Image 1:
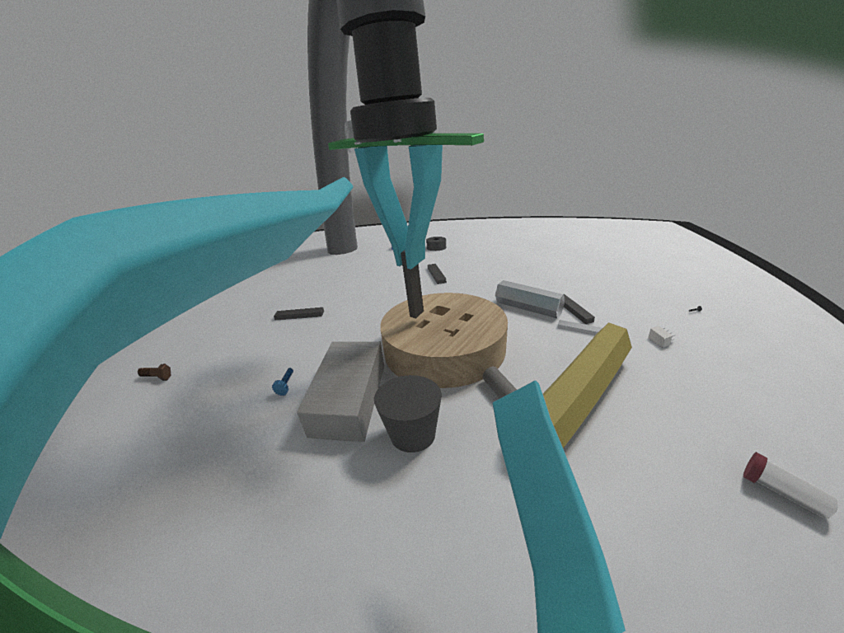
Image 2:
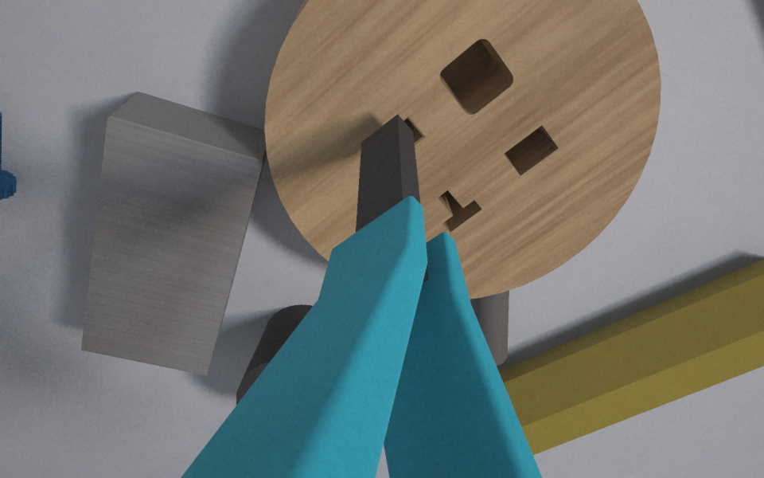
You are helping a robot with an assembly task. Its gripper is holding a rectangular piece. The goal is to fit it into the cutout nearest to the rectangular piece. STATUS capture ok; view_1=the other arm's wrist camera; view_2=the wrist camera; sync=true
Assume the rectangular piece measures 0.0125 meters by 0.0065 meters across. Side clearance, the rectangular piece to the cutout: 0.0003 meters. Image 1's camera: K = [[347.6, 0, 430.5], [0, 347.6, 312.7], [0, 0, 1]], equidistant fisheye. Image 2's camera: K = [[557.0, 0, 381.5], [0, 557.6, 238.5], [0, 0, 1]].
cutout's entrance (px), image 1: (422, 323)
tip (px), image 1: (417, 314)
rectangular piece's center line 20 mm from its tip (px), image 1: (414, 295)
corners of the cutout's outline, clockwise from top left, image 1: (415, 326), (423, 319), (430, 321), (421, 328)
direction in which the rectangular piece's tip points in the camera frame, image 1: [0.08, 0.82, 0.57]
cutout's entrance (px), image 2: (397, 142)
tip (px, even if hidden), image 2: (387, 135)
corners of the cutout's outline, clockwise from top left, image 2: (371, 147), (407, 118), (423, 136), (387, 165)
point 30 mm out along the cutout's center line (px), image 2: (407, 187)
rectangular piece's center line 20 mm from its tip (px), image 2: (387, 172)
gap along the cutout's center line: 7.2 mm
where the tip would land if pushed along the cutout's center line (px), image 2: (385, 126)
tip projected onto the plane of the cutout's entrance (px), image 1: (417, 322)

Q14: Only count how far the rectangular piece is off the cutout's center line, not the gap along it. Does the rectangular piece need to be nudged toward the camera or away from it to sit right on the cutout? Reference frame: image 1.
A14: Toward it

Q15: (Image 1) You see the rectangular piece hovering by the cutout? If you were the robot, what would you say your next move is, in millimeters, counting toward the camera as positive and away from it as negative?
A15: +3.8 mm

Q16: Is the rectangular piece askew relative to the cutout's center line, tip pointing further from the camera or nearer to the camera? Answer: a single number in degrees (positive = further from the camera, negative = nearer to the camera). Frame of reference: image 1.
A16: 6

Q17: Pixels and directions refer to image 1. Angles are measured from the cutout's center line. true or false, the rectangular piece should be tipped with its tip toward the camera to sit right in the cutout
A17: true

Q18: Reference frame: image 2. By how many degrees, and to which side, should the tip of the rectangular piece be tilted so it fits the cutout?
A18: 5° to the left

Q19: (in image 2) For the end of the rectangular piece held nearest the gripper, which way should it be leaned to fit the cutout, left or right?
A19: right
